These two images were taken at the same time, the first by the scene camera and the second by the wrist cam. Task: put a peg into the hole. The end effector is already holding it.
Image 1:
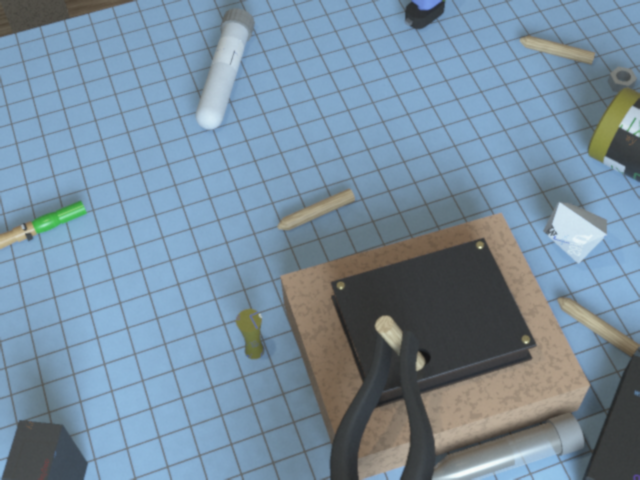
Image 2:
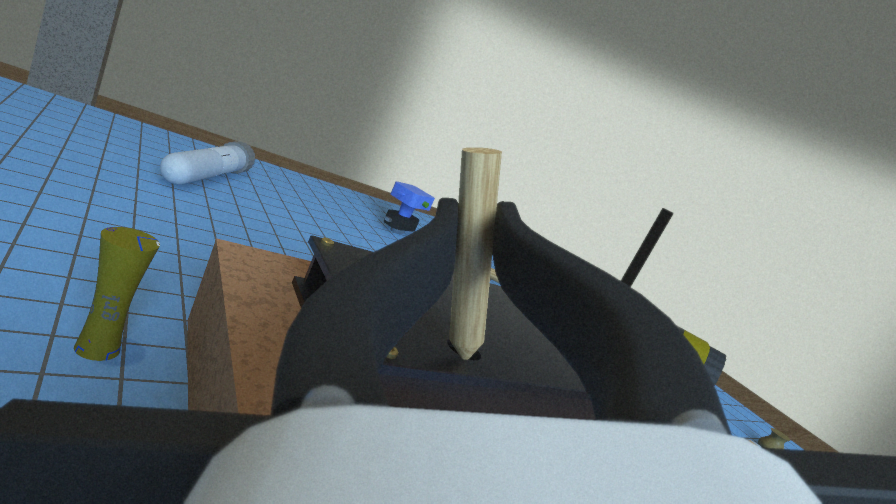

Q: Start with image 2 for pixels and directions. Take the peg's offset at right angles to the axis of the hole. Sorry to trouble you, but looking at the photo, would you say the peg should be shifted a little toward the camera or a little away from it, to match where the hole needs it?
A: away
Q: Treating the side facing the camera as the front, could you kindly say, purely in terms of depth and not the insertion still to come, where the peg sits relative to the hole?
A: In front of it
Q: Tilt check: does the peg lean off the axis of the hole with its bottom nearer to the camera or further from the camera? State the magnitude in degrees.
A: 10° further
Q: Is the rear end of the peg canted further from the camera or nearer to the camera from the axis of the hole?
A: Nearer
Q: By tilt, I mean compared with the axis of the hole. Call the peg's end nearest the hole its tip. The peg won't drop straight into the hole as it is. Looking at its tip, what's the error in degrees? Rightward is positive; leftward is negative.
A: +19°
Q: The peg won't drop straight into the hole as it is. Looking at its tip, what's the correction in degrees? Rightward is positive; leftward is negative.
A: -19°
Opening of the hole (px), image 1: (421, 357)
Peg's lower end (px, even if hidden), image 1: (419, 366)
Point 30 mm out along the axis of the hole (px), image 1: (424, 335)
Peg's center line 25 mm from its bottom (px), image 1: (406, 350)
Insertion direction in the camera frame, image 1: [0.03, 0.54, 0.84]
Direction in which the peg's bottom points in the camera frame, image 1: [0.40, 0.48, 0.78]
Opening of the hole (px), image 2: (464, 349)
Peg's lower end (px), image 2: (465, 357)
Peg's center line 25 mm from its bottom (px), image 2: (471, 283)
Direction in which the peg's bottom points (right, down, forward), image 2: [-0.06, 0.94, 0.34]
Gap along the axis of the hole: 1 mm
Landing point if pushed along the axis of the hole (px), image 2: (464, 358)
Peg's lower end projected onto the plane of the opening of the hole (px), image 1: (419, 366)
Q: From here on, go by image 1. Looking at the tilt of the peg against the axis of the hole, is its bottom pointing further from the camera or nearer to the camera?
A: Further
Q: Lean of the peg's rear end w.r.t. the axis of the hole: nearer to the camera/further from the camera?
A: Nearer
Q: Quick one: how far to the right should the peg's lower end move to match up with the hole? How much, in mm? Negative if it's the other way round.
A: 0
